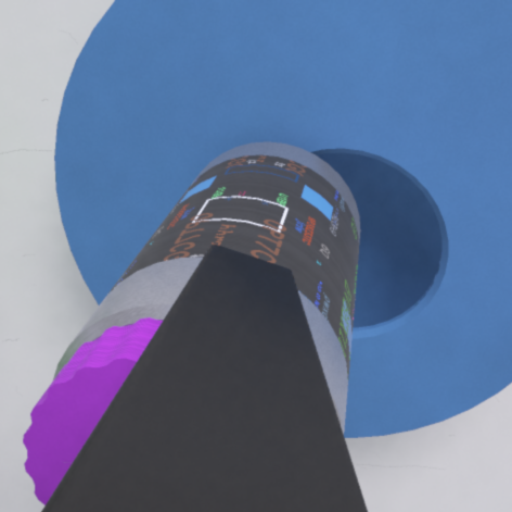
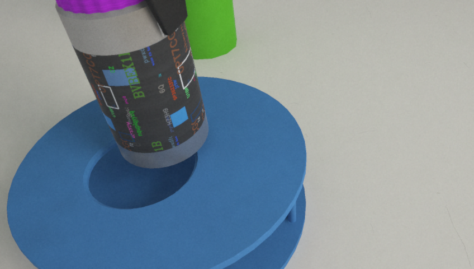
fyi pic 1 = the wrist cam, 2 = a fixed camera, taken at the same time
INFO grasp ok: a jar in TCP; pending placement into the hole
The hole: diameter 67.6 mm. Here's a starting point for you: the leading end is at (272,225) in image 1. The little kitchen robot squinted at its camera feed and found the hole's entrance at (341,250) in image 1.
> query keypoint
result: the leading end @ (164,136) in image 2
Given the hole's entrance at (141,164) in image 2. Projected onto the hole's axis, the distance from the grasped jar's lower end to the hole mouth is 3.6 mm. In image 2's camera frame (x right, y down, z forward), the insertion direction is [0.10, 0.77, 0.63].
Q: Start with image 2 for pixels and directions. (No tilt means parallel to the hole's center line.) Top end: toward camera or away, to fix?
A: away
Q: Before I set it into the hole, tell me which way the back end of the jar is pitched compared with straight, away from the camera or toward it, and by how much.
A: Toward the camera by 3°
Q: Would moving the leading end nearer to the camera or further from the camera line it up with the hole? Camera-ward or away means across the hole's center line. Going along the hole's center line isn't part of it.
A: Nearer
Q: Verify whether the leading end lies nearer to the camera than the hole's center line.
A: No
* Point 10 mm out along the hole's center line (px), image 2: (137,152)
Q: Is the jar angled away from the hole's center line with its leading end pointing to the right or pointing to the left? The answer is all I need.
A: Right
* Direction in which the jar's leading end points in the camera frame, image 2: [0.12, 0.73, 0.68]
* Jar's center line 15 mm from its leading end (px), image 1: (265,245)
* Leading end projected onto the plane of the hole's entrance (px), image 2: (165,141)
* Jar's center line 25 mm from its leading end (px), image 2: (154,107)
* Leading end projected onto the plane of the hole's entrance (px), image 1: (274,221)
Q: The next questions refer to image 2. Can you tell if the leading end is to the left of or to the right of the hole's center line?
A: Right
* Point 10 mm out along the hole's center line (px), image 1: (337,263)
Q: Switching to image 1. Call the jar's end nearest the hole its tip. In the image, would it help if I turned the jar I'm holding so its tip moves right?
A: Yes
